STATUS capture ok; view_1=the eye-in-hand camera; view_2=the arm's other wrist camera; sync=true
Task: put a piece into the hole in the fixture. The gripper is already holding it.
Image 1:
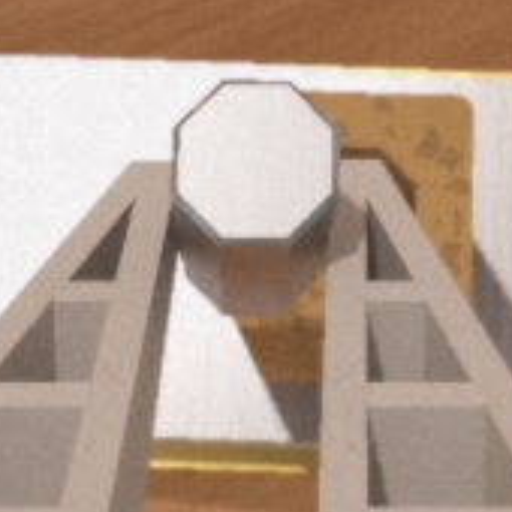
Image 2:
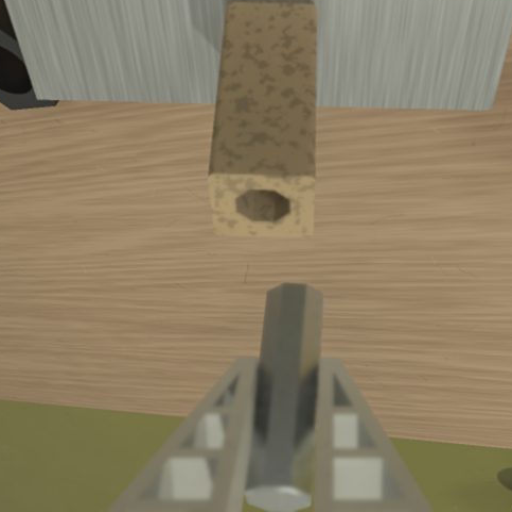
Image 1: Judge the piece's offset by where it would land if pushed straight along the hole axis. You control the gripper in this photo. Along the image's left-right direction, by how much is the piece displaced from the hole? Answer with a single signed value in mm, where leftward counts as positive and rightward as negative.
+7 mm
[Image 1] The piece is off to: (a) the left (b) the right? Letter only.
a
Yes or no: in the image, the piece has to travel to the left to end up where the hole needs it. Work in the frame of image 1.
No
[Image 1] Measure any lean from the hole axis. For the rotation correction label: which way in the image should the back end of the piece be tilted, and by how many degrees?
Left, 3°
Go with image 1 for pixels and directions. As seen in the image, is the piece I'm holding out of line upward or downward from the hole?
downward
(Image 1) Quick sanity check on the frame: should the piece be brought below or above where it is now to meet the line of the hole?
Above
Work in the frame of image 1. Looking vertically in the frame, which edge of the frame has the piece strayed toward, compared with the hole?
The bottom edge
